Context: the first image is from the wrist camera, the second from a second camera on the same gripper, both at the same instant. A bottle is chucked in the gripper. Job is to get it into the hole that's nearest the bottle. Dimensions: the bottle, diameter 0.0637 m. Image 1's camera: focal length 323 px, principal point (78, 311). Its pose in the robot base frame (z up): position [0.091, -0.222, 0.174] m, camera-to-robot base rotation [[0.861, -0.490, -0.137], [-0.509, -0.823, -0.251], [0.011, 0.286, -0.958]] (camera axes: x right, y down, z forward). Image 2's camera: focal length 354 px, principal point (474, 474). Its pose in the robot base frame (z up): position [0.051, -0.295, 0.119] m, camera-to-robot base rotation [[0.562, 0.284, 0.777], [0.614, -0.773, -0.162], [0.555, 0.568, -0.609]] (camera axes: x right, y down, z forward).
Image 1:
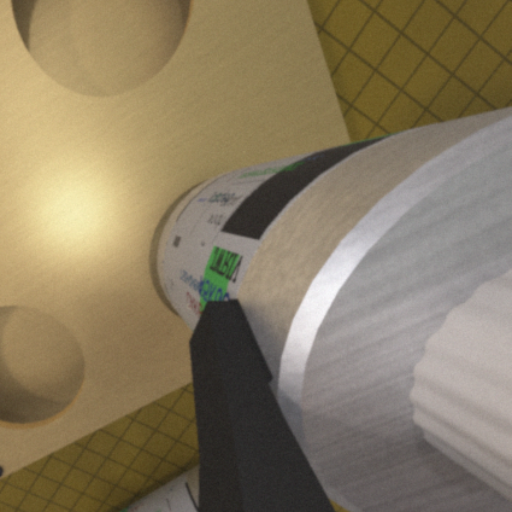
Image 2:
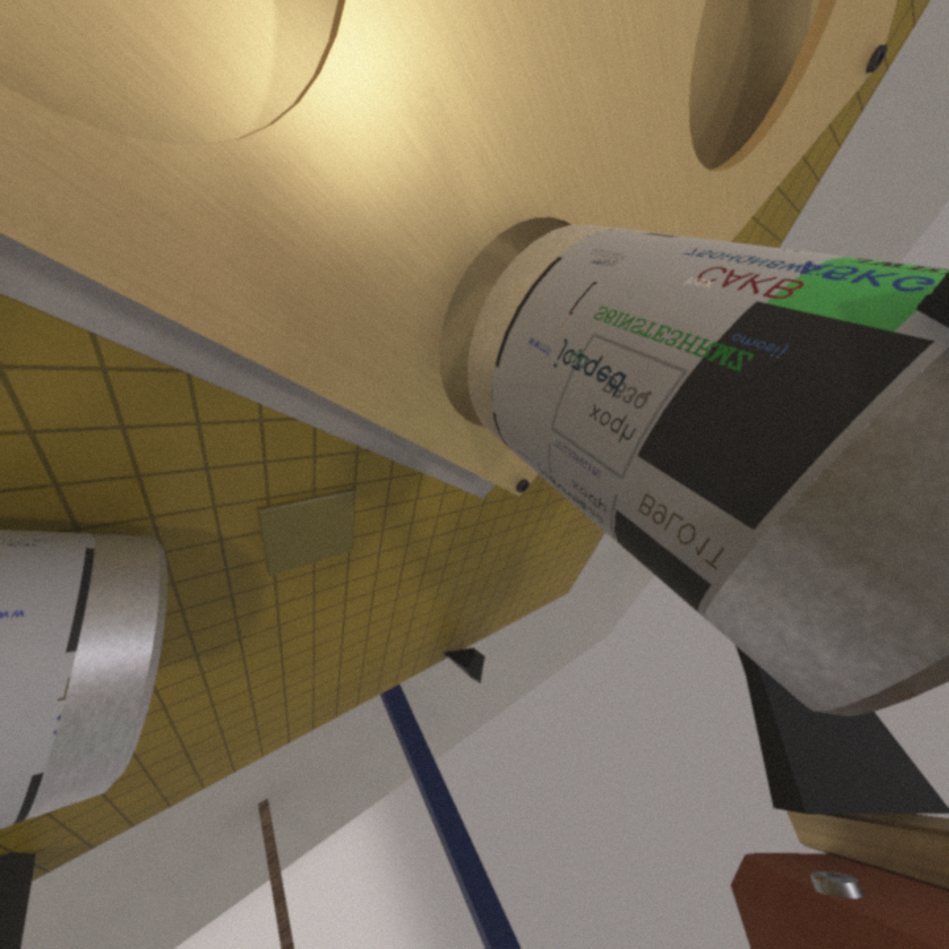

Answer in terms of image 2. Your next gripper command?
Tilt the bottle's tail end 3 degrees away from the camera, pivoting on its leading end. Move the bottle 1 mm down in the image and 1 mm toward the camera. Then guide it straight in.
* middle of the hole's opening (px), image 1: (223, 255)
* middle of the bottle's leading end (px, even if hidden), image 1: (236, 254)
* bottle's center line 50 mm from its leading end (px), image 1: (319, 285)
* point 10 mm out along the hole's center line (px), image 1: (234, 258)
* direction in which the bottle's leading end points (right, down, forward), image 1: [0.04, -0.32, 0.95]
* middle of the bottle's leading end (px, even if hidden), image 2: (552, 349)
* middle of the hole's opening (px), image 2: (526, 339)
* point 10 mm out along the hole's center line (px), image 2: (547, 350)
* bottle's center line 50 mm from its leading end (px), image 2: (704, 423)
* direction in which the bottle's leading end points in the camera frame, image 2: [-0.52, -0.55, 0.65]
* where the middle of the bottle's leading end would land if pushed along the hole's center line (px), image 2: (530, 337)
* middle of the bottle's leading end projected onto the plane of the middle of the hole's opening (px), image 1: (224, 252)
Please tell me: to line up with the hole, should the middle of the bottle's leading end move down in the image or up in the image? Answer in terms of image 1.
down
